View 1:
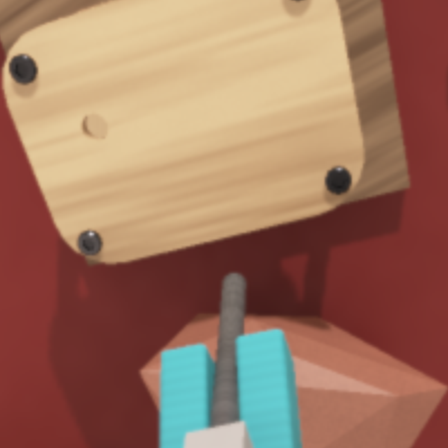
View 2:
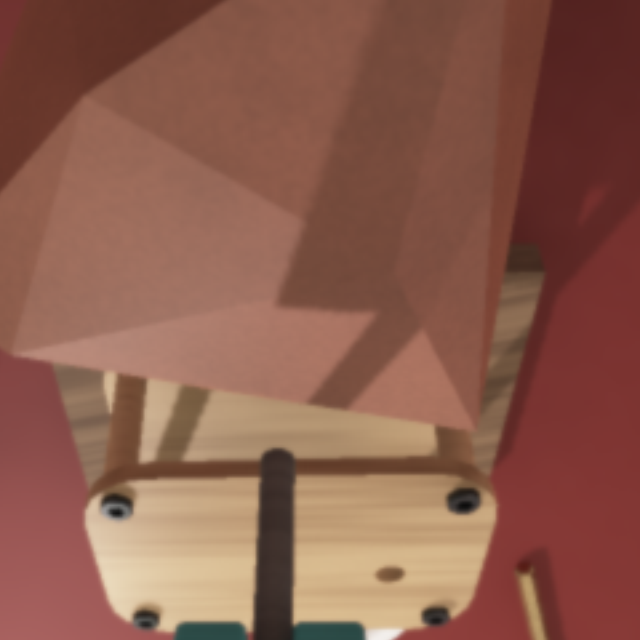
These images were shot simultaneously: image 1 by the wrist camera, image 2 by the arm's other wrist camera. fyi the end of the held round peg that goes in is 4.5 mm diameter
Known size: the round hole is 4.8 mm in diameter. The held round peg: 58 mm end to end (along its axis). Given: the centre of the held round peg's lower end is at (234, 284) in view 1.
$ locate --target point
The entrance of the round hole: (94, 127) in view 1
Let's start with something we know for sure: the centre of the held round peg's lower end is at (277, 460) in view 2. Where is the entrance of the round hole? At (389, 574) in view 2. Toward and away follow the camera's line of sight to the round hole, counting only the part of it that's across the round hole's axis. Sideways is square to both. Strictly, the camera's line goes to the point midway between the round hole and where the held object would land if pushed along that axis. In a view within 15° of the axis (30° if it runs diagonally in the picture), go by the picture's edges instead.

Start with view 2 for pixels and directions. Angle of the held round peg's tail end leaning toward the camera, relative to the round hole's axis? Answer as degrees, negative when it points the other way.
5
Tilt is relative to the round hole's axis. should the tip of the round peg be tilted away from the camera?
no
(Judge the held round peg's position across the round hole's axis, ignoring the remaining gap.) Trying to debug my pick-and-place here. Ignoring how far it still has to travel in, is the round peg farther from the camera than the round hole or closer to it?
Closer
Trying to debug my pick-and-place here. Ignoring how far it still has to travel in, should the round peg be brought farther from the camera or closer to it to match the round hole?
Farther
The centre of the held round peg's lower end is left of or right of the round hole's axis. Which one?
Left
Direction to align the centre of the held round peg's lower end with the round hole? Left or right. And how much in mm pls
Right, 15 mm
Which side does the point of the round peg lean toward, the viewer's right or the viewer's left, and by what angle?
The viewer's right, 2°
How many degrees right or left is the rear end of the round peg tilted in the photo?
2° left.
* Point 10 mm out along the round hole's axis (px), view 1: (81, 140)
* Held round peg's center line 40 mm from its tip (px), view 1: (226, 404)
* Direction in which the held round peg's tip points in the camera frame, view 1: [0.04, -0.60, 0.80]
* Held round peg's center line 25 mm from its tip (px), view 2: (272, 624)
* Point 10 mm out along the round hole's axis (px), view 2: (395, 630)
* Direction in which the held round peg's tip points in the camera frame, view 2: [0.05, -0.75, 0.67]
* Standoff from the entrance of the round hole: 4 mm
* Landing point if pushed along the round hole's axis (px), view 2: (277, 437)
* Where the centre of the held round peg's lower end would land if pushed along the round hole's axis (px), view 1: (236, 276)
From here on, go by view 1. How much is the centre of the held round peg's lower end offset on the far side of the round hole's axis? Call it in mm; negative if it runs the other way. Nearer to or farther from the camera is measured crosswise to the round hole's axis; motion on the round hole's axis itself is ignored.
12
